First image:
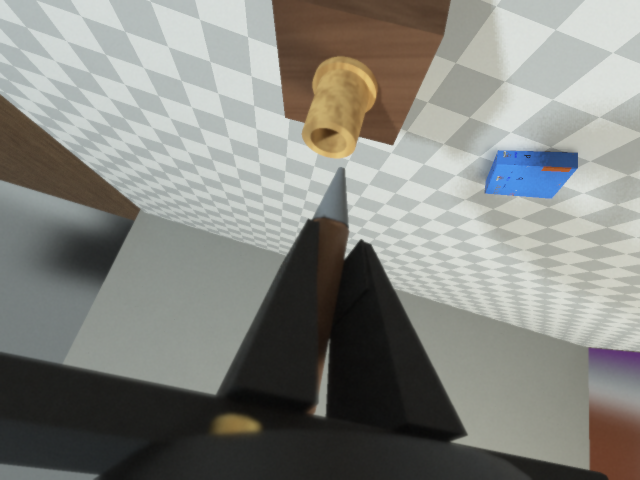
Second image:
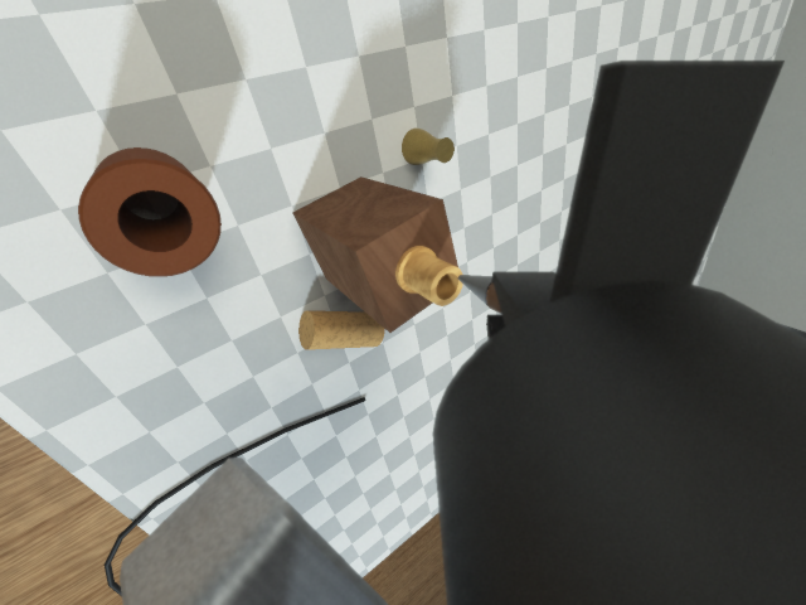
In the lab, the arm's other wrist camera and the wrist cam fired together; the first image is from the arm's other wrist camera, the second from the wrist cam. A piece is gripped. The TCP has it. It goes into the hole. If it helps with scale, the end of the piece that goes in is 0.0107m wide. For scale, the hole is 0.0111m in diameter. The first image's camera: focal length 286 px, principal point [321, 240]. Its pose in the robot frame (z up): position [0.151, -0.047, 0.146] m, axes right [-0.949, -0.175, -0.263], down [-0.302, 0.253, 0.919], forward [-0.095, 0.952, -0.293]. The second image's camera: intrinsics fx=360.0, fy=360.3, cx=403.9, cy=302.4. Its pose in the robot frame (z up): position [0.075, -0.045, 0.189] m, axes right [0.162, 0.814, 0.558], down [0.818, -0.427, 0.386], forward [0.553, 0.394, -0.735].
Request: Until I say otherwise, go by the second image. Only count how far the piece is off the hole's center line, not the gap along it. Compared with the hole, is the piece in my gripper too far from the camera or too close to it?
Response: It's too close to the camera.
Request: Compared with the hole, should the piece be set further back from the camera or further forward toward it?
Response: Further back
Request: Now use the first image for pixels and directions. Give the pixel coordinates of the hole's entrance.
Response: [328, 141]
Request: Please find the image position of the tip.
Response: [341, 169]
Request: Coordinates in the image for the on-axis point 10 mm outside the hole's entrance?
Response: [319, 169]
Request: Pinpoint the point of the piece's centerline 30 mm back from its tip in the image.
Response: [321, 267]
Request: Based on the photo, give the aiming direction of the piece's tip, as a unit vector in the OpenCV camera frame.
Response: [0.20, -0.94, 0.28]
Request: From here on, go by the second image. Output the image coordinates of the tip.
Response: [460, 277]
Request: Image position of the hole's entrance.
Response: [447, 286]
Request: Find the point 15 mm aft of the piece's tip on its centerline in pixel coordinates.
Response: [490, 289]
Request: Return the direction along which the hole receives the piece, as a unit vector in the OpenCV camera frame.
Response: [-0.56, -0.39, 0.73]
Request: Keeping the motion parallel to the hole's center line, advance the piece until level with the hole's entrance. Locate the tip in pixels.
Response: [448, 271]
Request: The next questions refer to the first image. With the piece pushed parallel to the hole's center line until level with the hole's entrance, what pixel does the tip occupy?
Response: [347, 150]
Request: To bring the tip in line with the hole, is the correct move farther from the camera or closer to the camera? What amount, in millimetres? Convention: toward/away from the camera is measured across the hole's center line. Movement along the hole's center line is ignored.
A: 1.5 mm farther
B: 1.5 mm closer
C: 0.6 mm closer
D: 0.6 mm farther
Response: B
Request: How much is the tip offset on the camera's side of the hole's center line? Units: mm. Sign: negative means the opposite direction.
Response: -1.5
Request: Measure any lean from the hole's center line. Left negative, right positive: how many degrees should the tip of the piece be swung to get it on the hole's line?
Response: 4°
